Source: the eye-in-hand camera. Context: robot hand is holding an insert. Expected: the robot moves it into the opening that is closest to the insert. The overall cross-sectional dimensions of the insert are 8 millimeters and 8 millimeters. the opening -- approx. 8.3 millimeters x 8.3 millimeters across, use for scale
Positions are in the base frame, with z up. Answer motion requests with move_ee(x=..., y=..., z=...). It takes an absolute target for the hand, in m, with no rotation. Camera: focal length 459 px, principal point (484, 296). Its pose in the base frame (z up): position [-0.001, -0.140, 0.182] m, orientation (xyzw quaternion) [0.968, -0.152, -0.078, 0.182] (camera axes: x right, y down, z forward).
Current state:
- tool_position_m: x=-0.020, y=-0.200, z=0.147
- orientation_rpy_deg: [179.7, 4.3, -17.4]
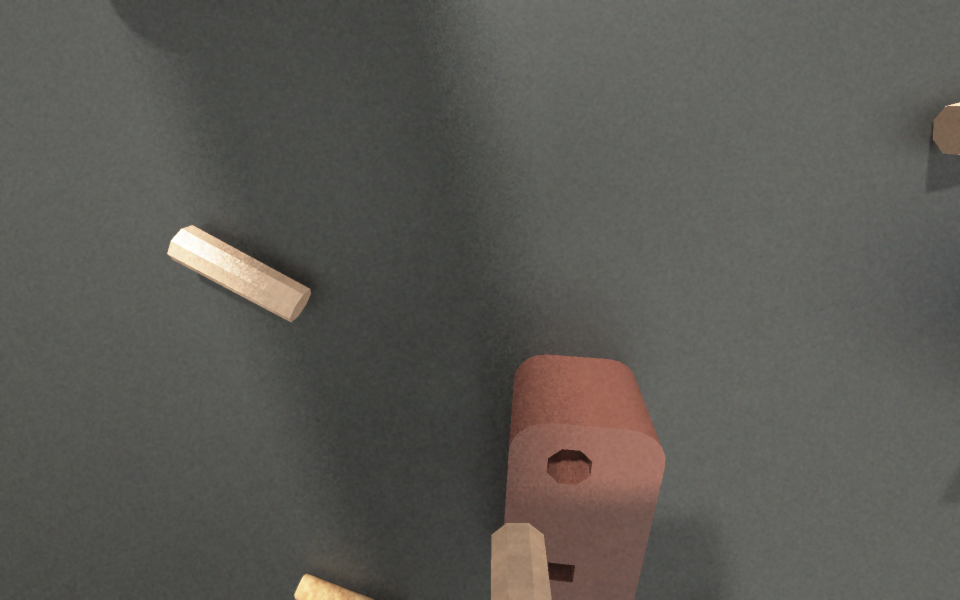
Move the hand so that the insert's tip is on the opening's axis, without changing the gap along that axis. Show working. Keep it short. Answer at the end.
Now at x=-0.020, y=-0.200, z=0.147
Move by x=0.009, y=-0.004, z=0.000
x: -0.020 + 0.009 = -0.011
y: -0.200 - 0.004 = -0.204
z: 0.147 + 0.000 = 0.147
Final answer: move_ee(x=-0.011, y=-0.204, z=0.147)
